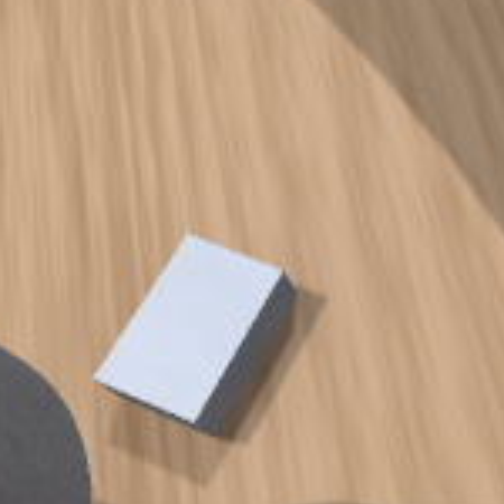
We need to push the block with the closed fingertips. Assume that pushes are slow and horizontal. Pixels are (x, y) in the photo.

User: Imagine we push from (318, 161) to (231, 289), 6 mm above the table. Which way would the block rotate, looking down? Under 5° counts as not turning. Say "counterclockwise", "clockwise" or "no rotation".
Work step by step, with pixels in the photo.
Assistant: In the photo, it goes mostly down.
The center of mass is at (200, 333).
The push's line passes through the center of mass.
Pushing down, through the center of mass, slides it with almost no turn.
Answer: no rotation
